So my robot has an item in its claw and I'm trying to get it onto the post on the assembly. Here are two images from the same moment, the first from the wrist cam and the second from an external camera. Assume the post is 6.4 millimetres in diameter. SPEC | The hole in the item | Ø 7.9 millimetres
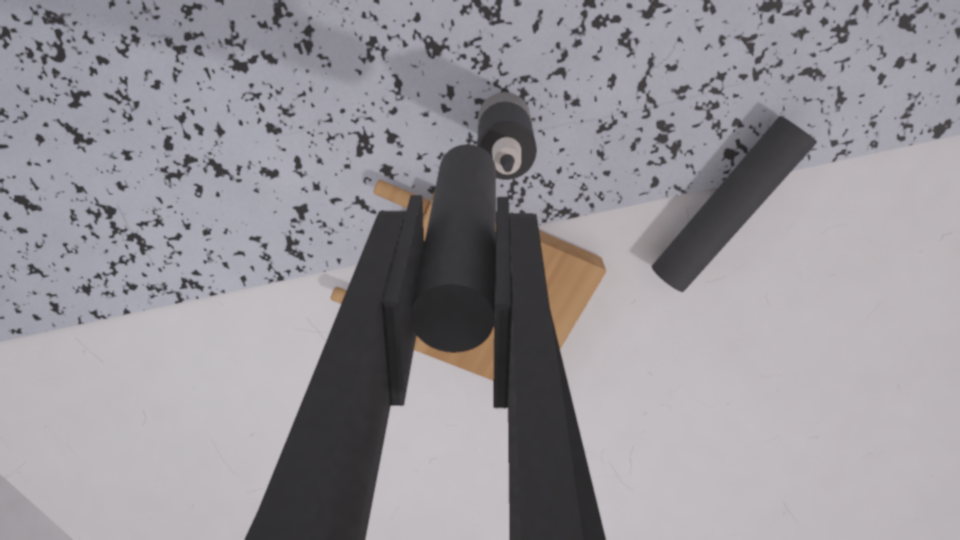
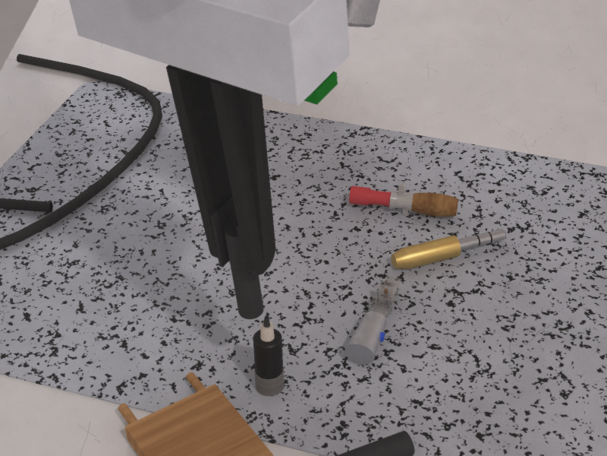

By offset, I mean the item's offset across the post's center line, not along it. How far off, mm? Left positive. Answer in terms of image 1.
8.2 mm

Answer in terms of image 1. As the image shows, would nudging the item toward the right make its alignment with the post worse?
No

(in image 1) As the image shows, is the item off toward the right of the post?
No

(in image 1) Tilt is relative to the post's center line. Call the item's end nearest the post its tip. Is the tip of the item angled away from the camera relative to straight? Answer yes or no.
no
